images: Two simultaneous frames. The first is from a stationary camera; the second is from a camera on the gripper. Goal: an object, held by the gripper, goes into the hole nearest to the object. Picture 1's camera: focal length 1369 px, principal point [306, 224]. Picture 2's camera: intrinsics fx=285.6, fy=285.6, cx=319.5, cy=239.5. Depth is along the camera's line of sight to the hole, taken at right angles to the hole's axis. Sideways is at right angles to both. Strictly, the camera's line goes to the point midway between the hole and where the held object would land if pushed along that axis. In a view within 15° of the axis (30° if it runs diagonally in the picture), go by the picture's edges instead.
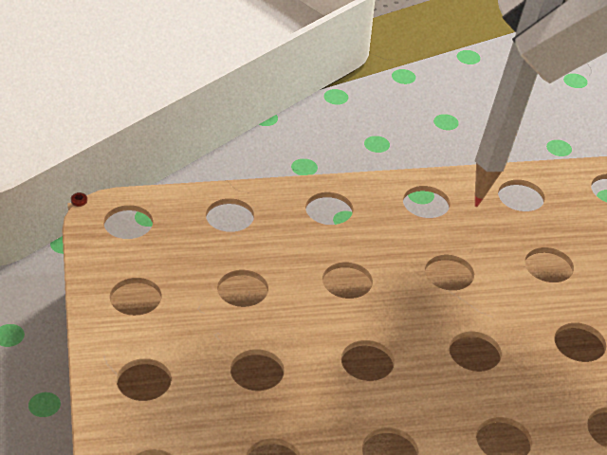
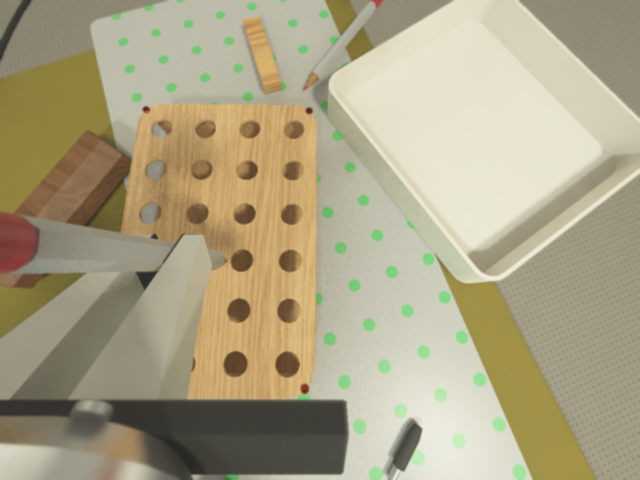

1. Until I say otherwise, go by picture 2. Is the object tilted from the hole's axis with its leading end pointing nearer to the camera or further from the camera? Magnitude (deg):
Further, 3°
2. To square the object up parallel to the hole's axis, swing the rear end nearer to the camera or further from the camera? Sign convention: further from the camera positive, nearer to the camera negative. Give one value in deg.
3
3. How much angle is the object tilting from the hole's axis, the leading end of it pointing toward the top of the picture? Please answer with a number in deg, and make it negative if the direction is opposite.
5
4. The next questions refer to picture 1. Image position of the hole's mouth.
[449, 272]
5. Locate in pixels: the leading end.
[476, 206]
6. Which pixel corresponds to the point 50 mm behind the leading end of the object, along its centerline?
[524, 62]
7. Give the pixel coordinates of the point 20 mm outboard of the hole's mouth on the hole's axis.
[459, 223]
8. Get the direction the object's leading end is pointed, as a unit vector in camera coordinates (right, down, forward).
[-0.16, 0.73, 0.67]
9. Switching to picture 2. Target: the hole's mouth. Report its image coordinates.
[241, 260]
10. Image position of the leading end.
[226, 261]
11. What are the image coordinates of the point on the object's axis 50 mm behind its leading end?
[182, 257]
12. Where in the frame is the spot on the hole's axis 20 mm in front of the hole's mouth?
[232, 255]
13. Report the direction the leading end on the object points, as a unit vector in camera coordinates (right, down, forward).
[-0.01, 0.10, 1.00]
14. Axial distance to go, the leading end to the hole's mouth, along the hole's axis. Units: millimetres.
27 mm
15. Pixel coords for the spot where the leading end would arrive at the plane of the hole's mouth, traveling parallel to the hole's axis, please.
[240, 266]
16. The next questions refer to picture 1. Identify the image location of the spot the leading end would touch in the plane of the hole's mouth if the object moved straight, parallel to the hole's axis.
[462, 272]
